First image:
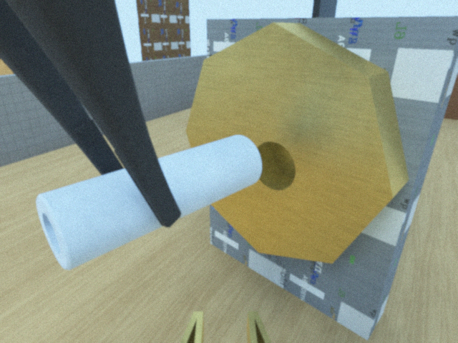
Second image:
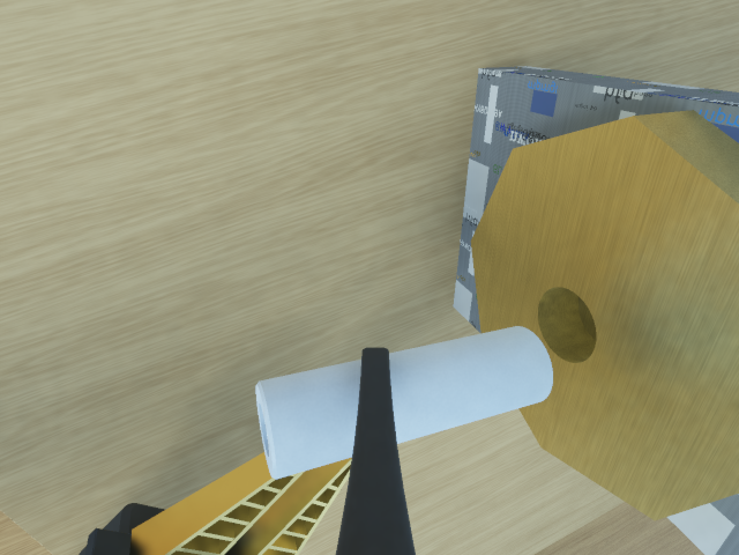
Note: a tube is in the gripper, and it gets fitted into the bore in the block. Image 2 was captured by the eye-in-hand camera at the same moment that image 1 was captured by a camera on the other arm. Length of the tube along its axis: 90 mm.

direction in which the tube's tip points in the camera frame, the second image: [0.93, -0.14, 0.35]
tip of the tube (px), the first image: (241, 160)

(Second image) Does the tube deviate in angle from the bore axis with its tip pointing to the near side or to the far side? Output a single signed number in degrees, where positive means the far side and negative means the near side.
2

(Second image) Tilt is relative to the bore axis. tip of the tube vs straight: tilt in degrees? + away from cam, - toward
+2°
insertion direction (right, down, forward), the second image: [0.93, -0.19, 0.32]

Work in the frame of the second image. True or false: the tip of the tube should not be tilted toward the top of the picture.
False

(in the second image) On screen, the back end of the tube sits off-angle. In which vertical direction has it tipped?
Up

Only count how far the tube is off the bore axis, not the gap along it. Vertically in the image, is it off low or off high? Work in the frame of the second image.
Low

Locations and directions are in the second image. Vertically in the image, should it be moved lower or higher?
Higher
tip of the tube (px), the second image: (524, 364)
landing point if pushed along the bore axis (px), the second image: (589, 344)
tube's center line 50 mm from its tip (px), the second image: (395, 396)

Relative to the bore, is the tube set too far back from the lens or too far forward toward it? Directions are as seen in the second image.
Too far forward toward the lens, 9 mm.

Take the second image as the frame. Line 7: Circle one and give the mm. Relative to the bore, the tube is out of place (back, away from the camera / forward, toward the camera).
Forward, toward the camera, 9 mm
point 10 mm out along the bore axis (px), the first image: (263, 171)
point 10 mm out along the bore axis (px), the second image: (544, 330)
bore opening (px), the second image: (564, 324)
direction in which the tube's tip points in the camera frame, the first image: [0.72, -0.29, 0.64]
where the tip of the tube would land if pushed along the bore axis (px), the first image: (274, 146)
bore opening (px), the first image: (273, 166)

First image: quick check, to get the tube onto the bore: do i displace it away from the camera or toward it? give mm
away from the camera, 8 mm
